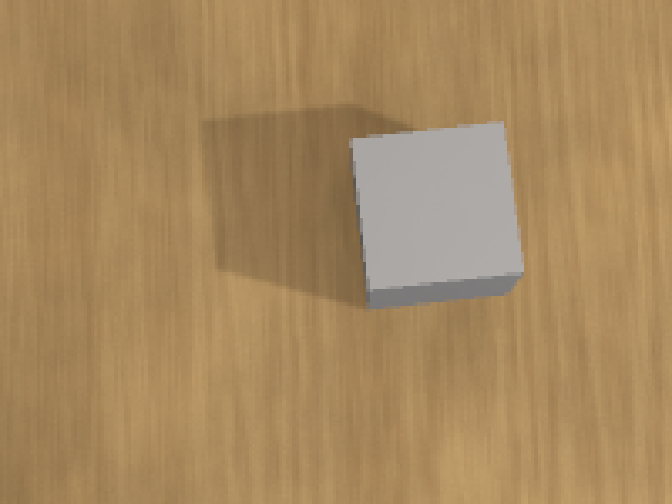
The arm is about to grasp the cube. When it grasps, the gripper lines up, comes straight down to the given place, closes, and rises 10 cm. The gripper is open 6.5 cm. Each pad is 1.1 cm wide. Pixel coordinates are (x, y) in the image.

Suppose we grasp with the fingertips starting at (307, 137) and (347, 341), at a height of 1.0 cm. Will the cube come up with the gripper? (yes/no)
no
